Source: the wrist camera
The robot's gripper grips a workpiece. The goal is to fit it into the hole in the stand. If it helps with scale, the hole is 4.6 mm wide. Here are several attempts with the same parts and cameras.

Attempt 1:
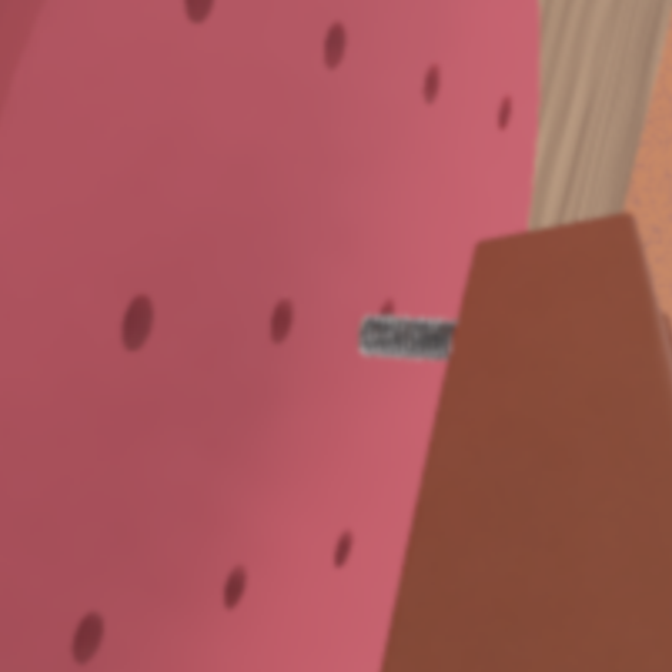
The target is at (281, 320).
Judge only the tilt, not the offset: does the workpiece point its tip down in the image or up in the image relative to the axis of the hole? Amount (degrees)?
down, 8 degrees

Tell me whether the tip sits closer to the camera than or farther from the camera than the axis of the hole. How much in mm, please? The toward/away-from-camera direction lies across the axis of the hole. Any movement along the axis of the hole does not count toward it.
farther, 3.2 mm

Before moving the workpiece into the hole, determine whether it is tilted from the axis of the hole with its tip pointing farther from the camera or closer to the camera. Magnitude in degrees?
farther, 6 degrees

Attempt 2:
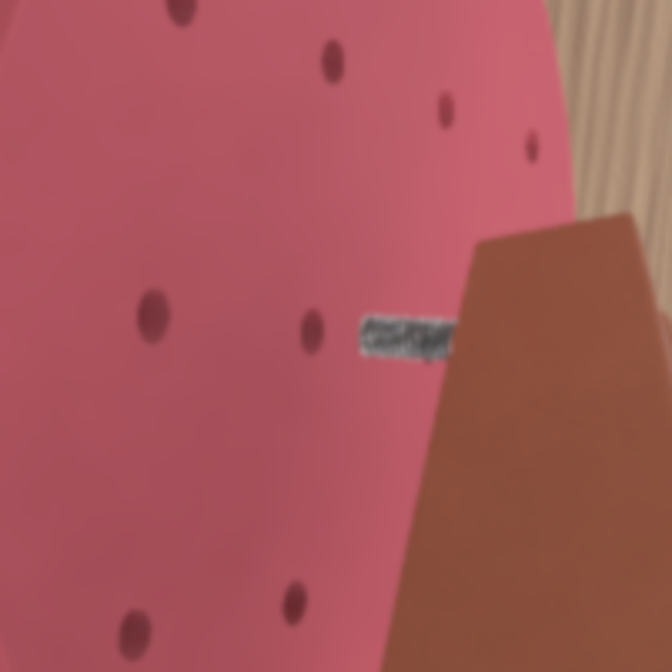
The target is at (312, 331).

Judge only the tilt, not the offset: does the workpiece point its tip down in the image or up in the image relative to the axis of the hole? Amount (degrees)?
0 degrees

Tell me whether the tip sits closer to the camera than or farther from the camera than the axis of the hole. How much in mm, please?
0.0 mm

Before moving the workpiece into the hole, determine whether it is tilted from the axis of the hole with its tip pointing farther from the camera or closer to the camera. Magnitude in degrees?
0 degrees

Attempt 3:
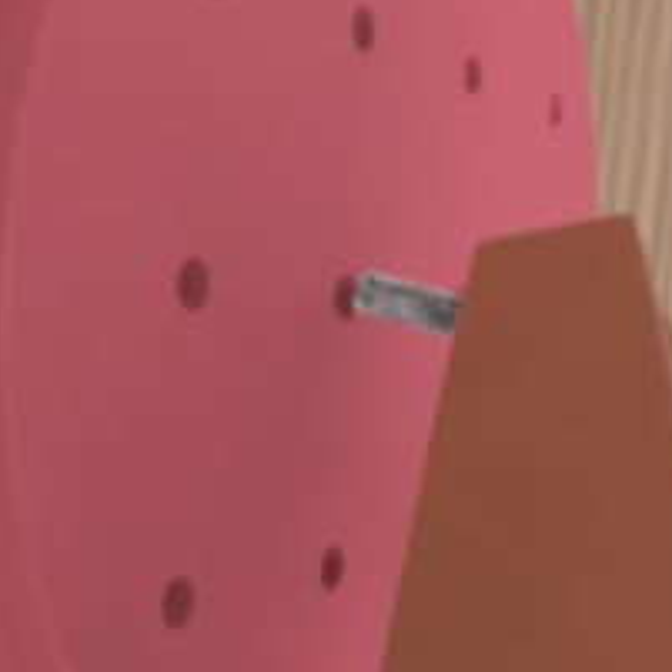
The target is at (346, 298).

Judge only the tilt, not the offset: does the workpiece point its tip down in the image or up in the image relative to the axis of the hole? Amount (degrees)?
up, 11 degrees

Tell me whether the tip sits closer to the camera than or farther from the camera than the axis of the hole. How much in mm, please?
closer, 0.9 mm

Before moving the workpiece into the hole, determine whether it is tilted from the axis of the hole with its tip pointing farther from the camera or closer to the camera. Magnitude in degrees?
farther, 4 degrees

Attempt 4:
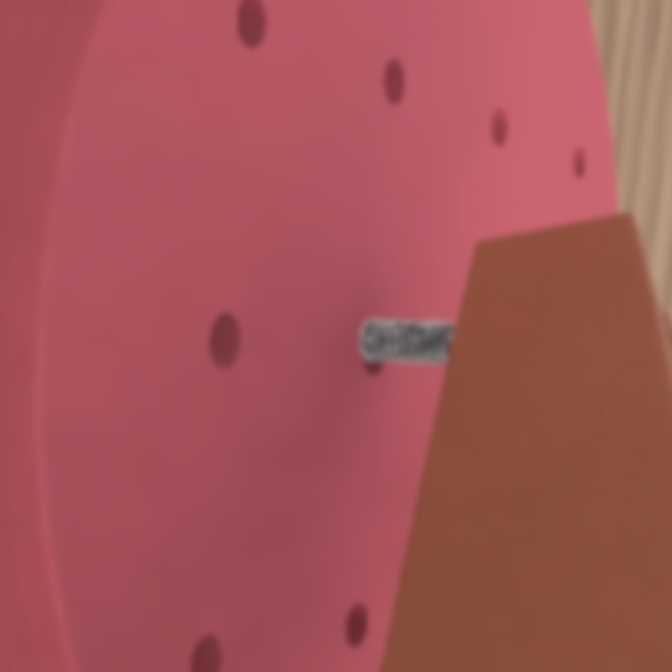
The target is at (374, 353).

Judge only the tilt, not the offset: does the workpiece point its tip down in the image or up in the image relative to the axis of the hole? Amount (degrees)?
down, 1 degree

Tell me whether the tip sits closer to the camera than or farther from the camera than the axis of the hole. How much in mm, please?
closer, 1.8 mm

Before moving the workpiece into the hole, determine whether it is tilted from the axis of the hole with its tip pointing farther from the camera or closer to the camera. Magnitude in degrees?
farther, 1 degree

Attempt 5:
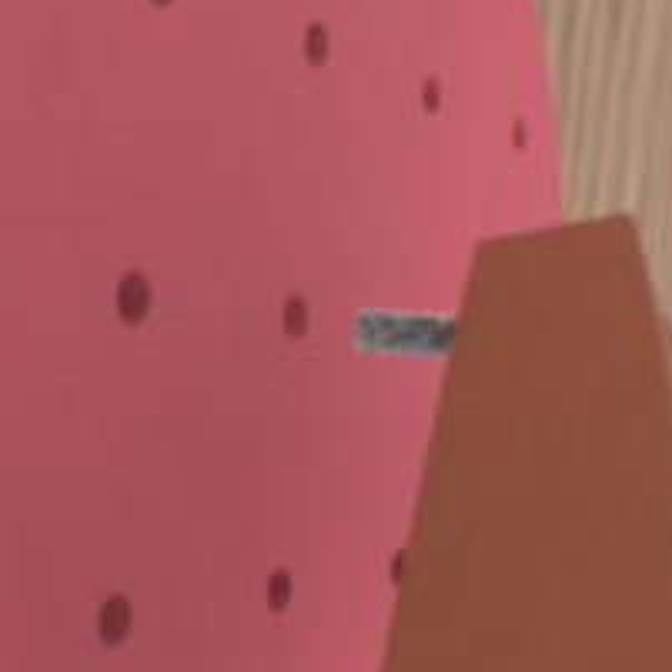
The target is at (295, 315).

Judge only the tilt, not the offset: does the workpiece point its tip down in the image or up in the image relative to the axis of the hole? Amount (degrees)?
up, 1 degree

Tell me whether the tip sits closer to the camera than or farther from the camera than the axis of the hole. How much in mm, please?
farther, 0.6 mm

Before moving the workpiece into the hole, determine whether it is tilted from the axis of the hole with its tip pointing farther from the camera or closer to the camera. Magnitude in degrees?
closer, 2 degrees

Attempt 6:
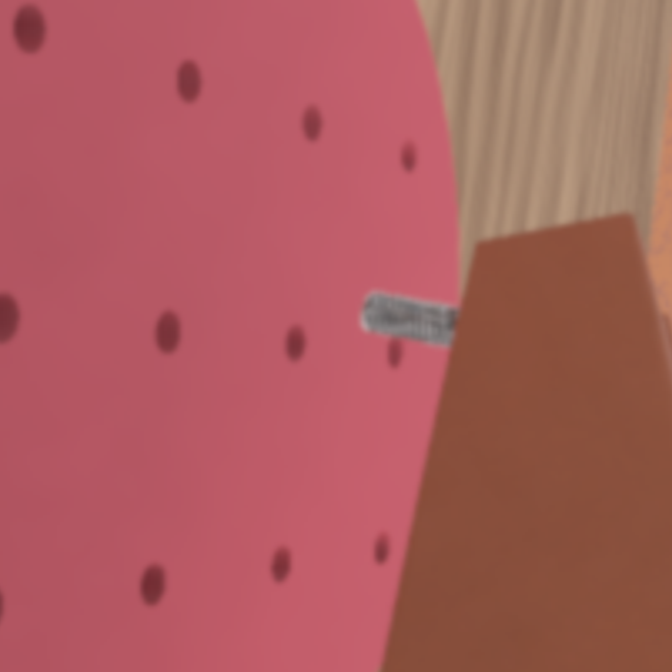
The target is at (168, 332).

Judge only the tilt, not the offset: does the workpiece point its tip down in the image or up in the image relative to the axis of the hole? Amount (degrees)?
up, 7 degrees

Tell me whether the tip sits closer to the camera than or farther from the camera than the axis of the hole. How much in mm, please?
closer, 0.5 mm

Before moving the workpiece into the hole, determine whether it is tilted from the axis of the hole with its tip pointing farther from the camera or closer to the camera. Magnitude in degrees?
farther, 6 degrees

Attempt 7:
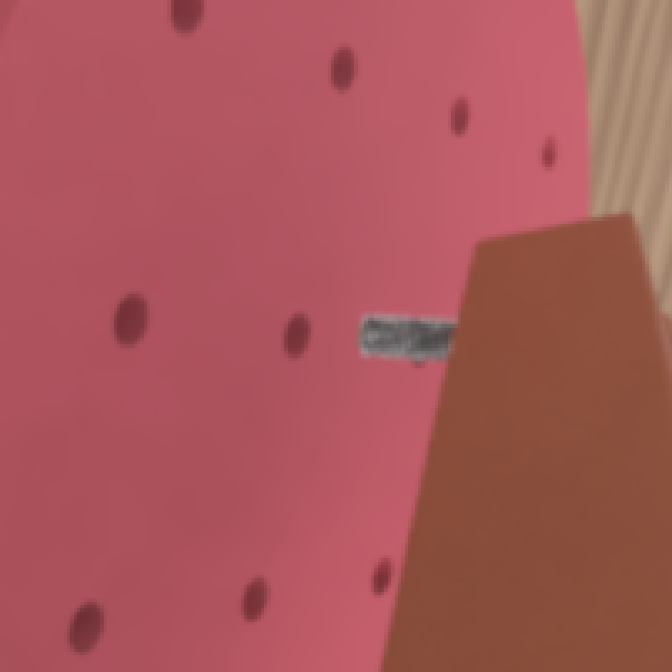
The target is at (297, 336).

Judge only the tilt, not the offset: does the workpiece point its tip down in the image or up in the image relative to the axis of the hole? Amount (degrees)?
down, 6 degrees

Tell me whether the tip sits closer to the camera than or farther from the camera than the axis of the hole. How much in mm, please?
closer, 0.2 mm

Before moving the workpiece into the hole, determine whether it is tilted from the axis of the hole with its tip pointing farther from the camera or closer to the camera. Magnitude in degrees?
closer, 1 degree

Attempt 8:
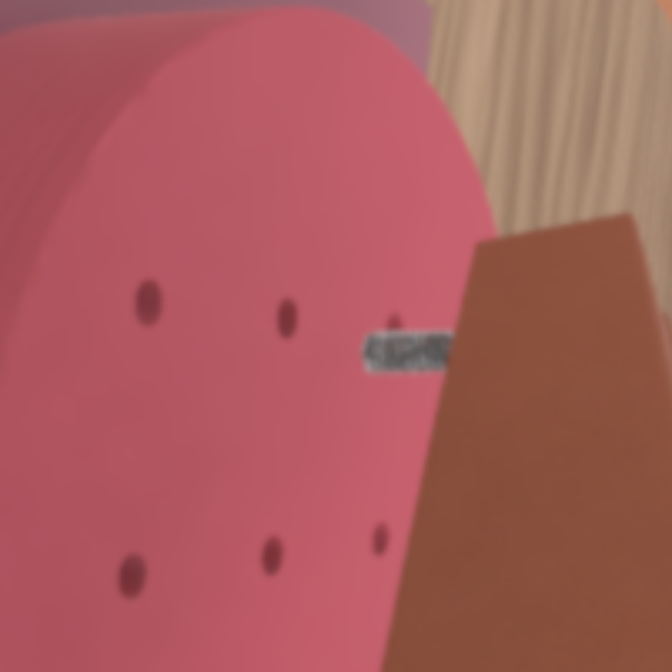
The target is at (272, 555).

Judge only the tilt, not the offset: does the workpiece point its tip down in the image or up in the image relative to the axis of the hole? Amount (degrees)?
down, 4 degrees

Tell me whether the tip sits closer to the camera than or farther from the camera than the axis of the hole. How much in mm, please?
closer, 19.6 mm

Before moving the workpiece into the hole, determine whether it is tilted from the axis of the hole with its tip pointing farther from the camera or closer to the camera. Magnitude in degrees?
closer, 1 degree
